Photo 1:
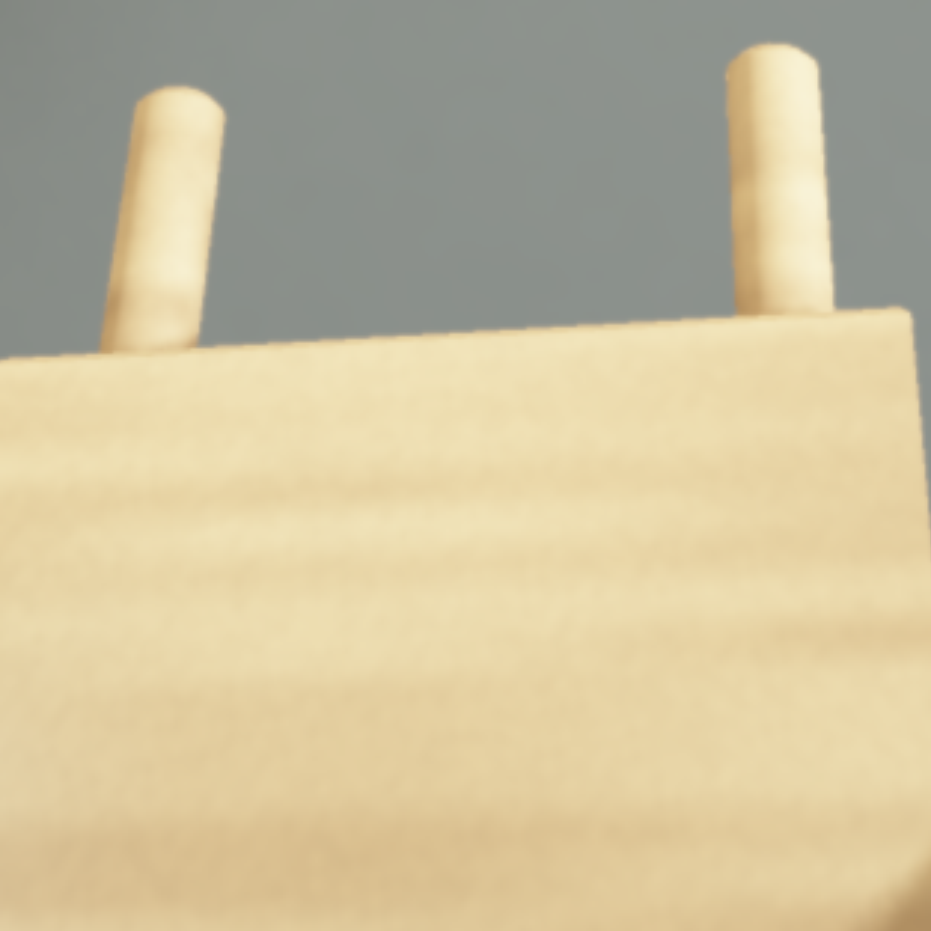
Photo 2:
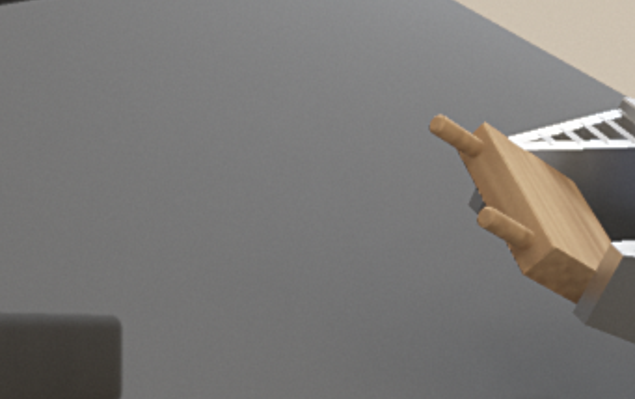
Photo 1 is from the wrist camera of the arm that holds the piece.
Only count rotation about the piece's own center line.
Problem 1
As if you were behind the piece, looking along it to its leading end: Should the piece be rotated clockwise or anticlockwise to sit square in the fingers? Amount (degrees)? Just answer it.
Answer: Clockwise, 13°
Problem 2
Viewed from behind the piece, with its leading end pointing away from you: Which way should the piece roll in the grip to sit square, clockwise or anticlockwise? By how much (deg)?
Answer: Clockwise, 13°
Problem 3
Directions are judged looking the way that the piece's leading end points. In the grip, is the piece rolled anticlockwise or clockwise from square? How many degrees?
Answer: Anticlockwise, 13°
